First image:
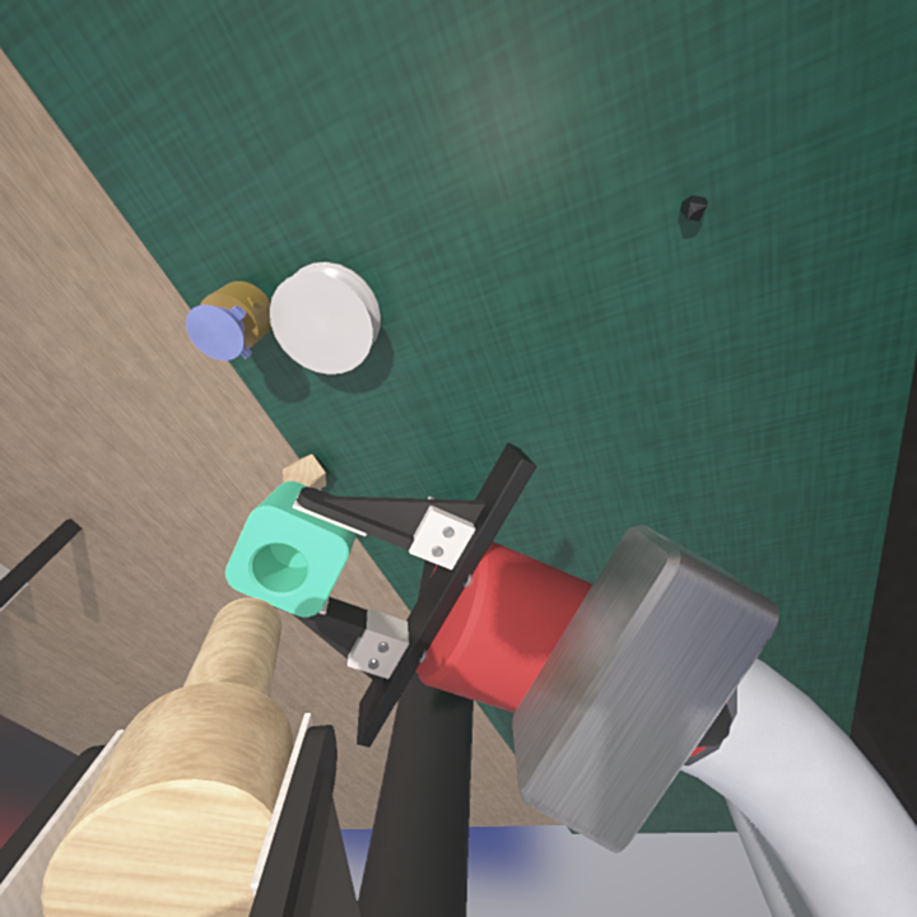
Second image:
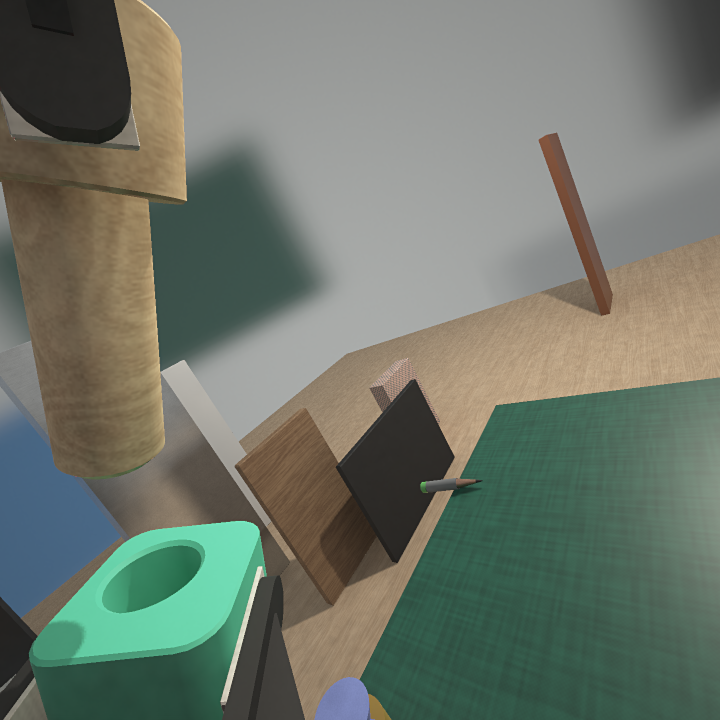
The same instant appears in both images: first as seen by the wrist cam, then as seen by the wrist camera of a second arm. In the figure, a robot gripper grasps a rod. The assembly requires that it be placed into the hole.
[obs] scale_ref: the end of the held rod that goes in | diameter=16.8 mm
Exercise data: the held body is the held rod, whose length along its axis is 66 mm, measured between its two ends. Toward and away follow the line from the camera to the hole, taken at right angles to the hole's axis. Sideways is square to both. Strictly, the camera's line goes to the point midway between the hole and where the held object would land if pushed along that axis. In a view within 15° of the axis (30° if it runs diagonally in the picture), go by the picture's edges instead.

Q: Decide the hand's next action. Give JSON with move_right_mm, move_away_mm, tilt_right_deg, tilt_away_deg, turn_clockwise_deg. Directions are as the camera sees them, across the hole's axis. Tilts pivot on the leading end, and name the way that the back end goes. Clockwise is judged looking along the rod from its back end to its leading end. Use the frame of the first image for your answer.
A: {"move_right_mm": -1.2, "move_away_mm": -1.7, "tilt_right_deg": -8, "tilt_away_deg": 13, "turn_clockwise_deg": 0}
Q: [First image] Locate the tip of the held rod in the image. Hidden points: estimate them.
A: (248, 624)
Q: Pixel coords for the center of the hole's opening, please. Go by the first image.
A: (279, 569)
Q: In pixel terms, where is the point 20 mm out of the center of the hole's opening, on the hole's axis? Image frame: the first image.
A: (255, 606)
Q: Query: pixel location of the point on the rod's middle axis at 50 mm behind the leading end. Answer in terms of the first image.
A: (201, 777)
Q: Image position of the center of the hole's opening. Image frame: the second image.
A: (153, 571)
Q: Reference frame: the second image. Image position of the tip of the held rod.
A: (114, 457)
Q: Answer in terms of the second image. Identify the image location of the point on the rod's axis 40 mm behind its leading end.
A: (86, 227)
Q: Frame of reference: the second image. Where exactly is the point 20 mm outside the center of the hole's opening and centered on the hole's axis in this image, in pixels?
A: (133, 479)
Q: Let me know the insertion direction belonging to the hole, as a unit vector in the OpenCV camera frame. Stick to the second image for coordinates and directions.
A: [0.10, 0.98, 0.17]
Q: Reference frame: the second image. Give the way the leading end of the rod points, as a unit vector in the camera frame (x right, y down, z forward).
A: [-0.11, 0.94, 0.32]
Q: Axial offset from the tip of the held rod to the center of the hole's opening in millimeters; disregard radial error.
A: 25.1 mm
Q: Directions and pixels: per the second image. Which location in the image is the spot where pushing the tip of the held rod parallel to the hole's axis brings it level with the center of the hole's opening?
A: (141, 576)
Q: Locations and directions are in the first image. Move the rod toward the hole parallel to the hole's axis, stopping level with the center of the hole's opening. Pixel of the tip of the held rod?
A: (279, 575)
